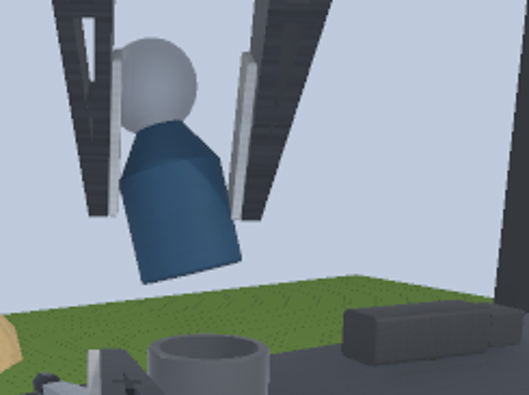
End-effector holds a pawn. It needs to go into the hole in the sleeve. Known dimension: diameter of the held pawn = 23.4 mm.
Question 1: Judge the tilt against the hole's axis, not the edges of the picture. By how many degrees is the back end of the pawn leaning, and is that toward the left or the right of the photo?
13°, toward the left.
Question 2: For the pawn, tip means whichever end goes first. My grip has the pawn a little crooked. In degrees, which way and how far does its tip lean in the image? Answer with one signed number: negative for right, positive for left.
-13°
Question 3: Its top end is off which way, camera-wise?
Away from the camera.
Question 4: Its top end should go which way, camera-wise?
Toward the camera.
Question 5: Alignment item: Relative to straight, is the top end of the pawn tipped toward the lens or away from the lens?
The top end is tipped 10° away from the lens.
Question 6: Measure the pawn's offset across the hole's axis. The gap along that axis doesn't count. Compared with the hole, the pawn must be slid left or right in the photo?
Right
